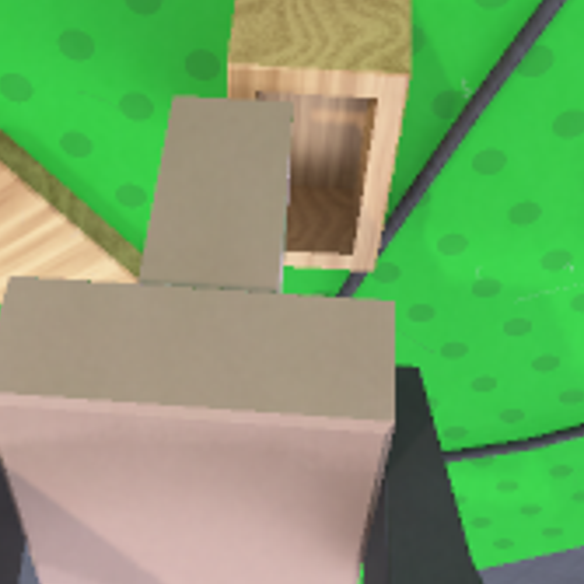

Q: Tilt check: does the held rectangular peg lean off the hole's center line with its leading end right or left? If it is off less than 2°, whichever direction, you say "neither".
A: neither

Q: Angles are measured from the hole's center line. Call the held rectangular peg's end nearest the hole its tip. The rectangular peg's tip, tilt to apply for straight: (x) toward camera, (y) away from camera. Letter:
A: x

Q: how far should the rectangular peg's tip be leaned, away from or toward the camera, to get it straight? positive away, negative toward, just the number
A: -2°

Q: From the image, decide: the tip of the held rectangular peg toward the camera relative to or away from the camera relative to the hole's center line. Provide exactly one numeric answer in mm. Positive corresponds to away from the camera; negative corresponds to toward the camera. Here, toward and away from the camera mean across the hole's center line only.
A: -1

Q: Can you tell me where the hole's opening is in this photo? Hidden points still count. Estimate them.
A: (308, 180)

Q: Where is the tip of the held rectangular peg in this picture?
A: (232, 186)

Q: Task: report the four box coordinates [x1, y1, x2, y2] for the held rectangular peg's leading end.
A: [173, 95, 294, 264]

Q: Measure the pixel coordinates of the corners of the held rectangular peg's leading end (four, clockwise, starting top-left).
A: (173, 95), (294, 102), (283, 264), (181, 258)

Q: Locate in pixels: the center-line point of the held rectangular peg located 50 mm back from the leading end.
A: (202, 423)

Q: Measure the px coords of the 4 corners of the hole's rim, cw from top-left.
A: (254, 91), (378, 98), (353, 255), (249, 248)

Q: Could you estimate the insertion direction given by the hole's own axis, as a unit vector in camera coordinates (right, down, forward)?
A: [0.09, -0.86, 0.51]

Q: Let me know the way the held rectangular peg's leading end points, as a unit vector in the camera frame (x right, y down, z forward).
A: [0.10, -0.84, 0.54]

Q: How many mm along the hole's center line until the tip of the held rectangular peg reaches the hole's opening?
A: 4 mm

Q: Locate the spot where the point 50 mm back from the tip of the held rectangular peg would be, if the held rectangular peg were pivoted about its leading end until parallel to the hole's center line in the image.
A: (205, 432)

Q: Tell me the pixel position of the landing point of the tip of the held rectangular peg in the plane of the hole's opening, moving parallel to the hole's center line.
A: (235, 168)

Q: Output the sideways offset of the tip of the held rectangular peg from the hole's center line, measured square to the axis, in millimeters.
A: 13 mm
